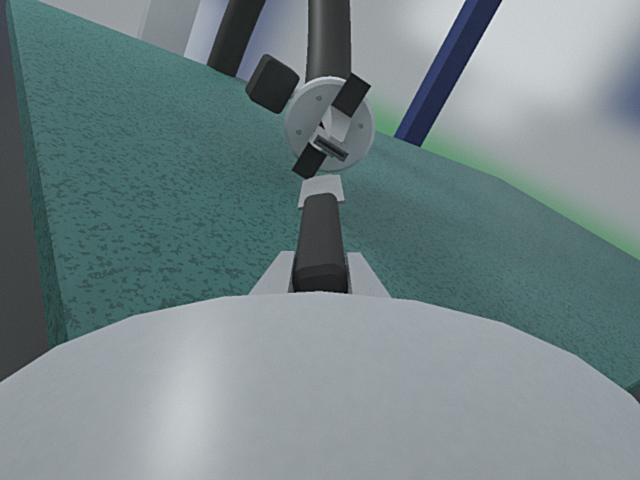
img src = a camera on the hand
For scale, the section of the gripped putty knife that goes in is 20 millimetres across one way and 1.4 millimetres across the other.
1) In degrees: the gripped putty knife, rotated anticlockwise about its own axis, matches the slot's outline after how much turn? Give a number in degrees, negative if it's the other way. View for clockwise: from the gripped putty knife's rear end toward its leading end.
-41
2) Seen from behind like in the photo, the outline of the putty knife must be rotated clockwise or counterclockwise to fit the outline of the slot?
clockwise
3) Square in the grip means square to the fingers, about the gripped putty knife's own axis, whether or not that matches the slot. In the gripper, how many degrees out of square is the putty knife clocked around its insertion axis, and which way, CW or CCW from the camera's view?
11° CCW
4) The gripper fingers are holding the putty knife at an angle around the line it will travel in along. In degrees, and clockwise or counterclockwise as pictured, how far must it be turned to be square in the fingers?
11 degrees, clockwise
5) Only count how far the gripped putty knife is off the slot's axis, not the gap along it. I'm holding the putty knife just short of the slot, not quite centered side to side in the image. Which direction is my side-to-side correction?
Rightward.
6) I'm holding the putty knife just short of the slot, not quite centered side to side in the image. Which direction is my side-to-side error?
Leftward.
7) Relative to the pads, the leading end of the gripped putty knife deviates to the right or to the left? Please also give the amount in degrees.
0°
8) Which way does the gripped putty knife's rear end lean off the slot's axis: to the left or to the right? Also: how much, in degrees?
0°
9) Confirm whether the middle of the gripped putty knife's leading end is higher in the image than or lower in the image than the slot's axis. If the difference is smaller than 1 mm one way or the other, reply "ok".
ok
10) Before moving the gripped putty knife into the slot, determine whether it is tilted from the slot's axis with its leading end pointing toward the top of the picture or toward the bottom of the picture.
down
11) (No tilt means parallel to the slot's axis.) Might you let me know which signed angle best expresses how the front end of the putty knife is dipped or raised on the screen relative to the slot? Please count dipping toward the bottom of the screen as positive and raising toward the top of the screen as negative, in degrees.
+3°
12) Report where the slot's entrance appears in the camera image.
(331, 148)
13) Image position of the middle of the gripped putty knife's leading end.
(321, 176)
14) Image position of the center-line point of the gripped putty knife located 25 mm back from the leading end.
(321, 187)
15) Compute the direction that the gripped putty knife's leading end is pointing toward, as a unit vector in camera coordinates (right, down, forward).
[-0.01, -0.35, 0.94]
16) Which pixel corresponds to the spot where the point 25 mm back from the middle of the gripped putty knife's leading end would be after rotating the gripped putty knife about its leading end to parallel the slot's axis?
(321, 189)
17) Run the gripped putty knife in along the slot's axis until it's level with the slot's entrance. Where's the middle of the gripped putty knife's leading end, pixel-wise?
(321, 149)
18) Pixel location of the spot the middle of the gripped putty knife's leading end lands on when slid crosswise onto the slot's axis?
(333, 175)
